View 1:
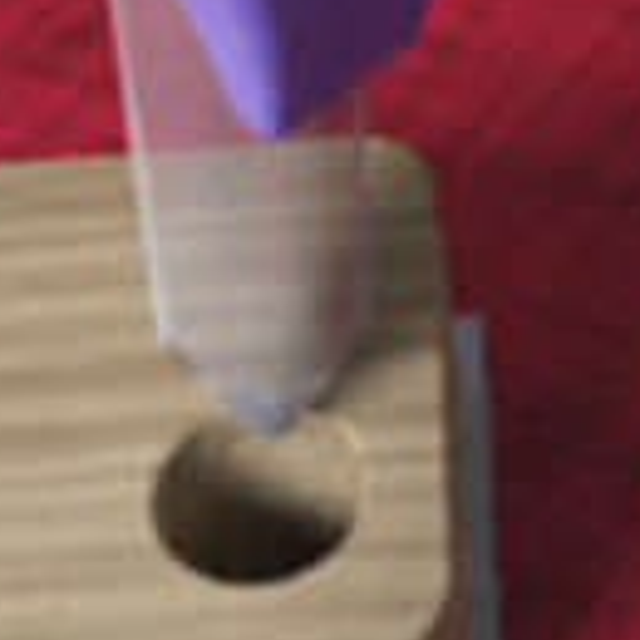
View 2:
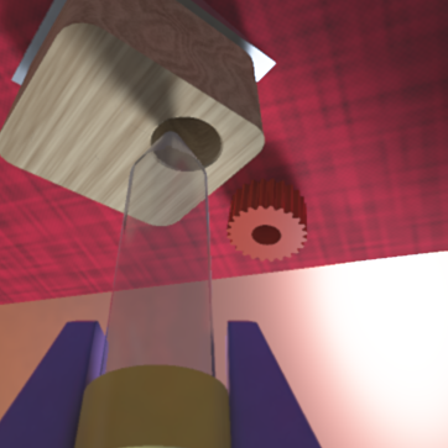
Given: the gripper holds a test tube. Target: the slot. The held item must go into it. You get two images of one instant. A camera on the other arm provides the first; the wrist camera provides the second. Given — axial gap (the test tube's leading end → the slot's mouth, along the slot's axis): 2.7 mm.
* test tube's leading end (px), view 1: (272, 418)
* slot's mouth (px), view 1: (258, 488)
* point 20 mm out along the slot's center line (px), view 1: (227, 376)
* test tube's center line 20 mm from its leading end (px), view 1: (261, 294)
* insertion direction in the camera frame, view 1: [0.11, 0.63, 0.77]
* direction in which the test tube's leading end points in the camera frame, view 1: [0.02, 0.67, 0.75]
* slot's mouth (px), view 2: (185, 145)
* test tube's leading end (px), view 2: (170, 138)
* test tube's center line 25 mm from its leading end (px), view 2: (167, 197)
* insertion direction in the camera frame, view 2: [-0.01, -0.75, 0.67]
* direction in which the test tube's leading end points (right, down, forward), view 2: [-0.03, -0.68, 0.74]
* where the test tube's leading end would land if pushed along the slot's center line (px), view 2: (171, 132)
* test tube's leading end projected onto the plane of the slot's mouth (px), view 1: (276, 433)

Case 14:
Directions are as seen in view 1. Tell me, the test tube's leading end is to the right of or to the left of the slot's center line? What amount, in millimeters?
3.2 mm right

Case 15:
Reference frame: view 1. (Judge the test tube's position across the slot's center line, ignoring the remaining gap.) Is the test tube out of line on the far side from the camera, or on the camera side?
On the far side from the camera, 6.0 mm.

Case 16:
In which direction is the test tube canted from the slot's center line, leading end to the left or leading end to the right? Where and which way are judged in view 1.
left

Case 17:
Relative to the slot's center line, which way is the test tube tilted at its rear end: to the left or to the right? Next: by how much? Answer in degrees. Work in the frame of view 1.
6 degrees right

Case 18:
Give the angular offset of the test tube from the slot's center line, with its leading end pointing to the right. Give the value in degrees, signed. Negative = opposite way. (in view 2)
-1

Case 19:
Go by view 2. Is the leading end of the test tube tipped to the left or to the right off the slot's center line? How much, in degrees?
1 degree left

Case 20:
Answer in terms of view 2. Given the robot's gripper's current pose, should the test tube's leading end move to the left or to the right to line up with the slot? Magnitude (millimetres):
4.6 mm right

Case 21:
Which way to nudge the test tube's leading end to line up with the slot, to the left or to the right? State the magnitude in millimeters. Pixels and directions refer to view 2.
4.6 mm right
